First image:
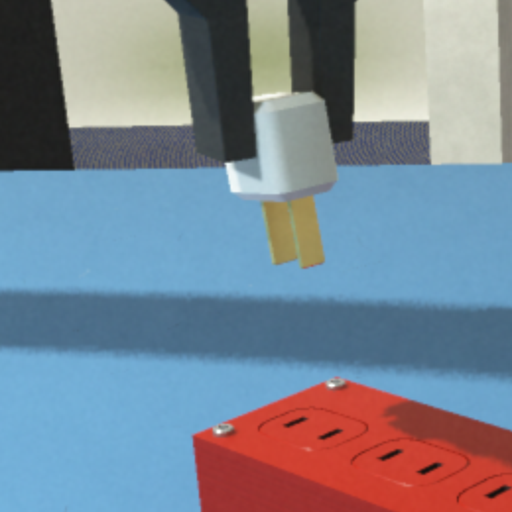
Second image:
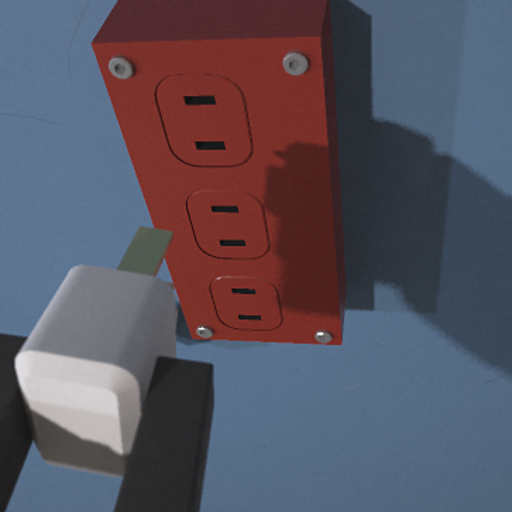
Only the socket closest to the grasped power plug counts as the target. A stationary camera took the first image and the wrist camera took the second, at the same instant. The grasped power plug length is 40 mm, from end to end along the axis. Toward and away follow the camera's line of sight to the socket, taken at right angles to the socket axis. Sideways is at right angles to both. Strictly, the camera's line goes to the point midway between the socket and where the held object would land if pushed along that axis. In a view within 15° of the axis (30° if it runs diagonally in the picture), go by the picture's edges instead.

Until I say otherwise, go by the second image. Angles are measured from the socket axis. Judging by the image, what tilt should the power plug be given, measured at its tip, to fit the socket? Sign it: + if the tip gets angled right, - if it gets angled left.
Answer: -4°
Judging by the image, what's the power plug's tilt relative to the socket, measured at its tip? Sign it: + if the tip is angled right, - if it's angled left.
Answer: 4°
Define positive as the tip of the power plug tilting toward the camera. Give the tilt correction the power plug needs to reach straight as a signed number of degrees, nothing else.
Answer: 8
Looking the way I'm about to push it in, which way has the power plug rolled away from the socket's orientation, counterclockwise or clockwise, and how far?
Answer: Clockwise, 10°.
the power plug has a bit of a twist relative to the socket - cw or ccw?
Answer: cw
